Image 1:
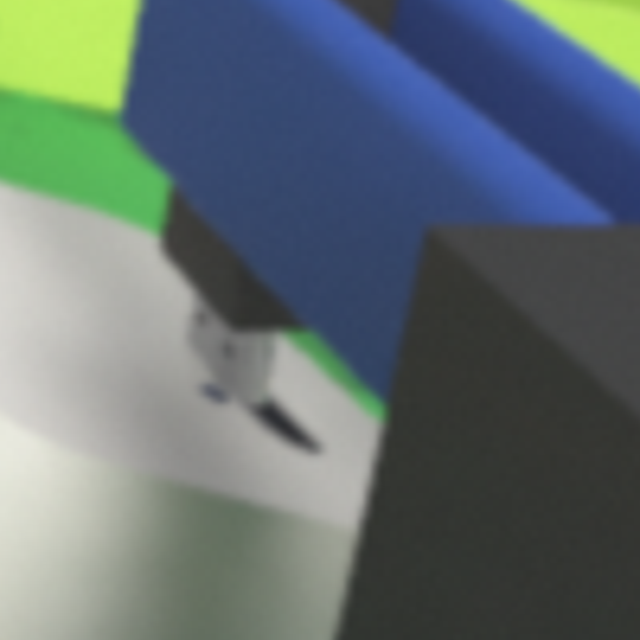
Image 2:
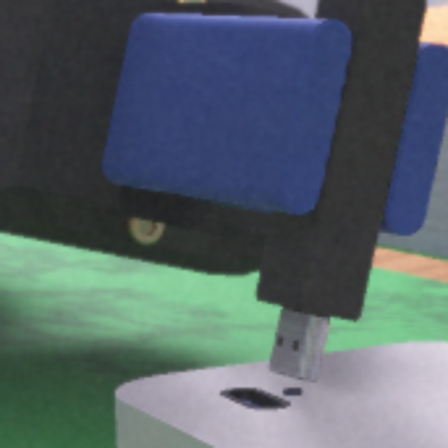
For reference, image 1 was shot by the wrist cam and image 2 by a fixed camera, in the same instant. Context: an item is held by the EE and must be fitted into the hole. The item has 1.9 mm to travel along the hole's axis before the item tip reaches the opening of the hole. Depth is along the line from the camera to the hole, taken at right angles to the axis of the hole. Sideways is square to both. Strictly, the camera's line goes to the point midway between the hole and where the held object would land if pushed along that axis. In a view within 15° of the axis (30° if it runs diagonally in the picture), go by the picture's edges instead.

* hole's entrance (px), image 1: (265, 409)
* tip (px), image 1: (224, 371)
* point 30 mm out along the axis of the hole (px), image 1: (439, 55)
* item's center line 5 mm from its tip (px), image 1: (235, 314)
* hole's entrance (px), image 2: (254, 398)
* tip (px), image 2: (292, 376)
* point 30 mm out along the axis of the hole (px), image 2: (242, 114)
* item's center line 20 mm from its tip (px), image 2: (332, 188)
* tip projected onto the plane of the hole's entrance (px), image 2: (292, 394)
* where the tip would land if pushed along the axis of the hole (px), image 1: (213, 393)
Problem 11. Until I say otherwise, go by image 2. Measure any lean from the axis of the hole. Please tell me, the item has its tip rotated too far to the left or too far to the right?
Too far to the left.
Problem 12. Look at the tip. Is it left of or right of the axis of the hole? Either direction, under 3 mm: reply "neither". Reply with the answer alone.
right
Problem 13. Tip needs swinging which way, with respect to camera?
Away from the camera.
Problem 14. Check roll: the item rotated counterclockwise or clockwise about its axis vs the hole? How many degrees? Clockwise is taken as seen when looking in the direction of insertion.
1° clockwise
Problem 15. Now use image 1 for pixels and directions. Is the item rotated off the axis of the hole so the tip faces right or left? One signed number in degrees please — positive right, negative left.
10
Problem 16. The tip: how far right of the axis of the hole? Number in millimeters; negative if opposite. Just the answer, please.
-3
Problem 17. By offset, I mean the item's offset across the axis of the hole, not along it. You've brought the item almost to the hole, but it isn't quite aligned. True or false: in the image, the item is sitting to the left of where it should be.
True
